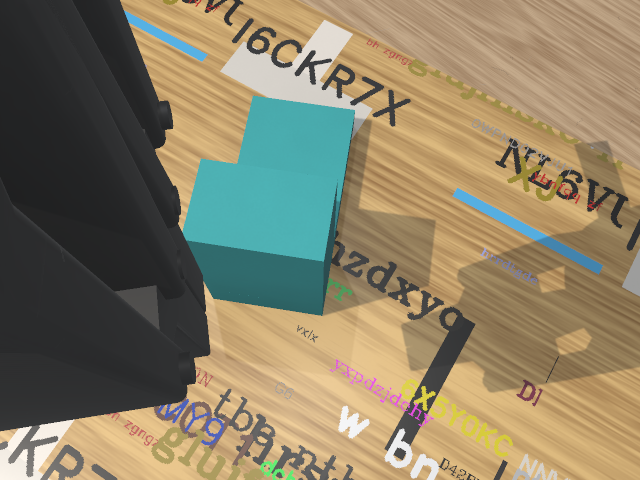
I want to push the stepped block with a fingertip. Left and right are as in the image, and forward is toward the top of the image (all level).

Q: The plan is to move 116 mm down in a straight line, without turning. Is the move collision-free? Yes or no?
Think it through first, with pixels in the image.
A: Path of the gripper's tip: [150, 321] to [224, 394]
Height above the table: 130 mm to 14 mm
Nothing is in the way.
Answer: Yes
